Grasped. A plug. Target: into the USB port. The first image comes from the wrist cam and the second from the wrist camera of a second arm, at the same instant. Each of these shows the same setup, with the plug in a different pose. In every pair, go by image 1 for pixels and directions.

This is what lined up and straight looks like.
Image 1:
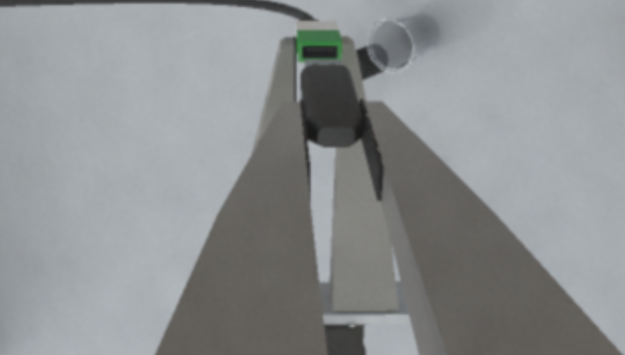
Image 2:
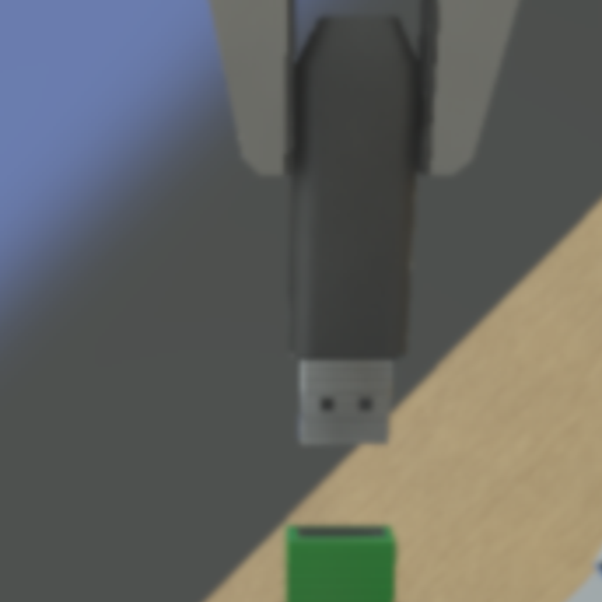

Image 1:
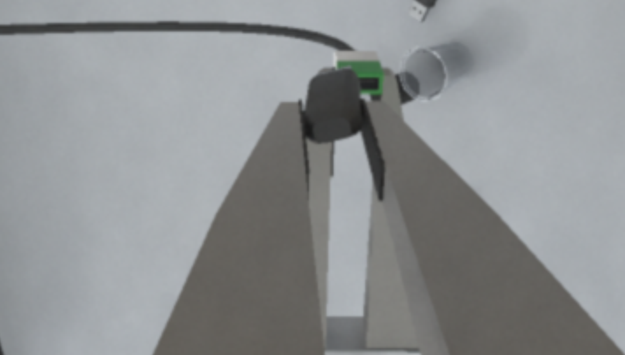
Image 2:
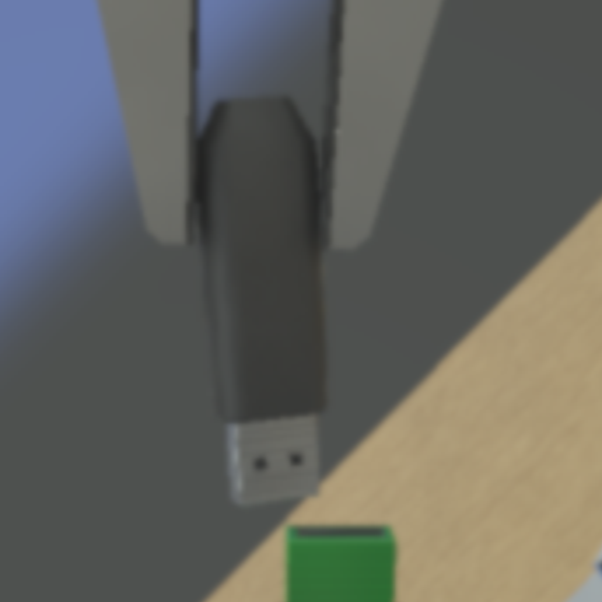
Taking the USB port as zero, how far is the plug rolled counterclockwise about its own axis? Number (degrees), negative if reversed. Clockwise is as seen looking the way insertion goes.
15
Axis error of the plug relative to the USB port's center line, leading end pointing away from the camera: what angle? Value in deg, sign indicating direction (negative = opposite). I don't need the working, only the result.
5
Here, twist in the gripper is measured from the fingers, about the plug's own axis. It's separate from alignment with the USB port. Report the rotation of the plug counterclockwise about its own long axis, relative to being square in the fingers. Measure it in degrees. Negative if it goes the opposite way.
15
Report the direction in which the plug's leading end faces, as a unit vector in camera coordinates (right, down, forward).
[0.09, -0.35, 0.93]
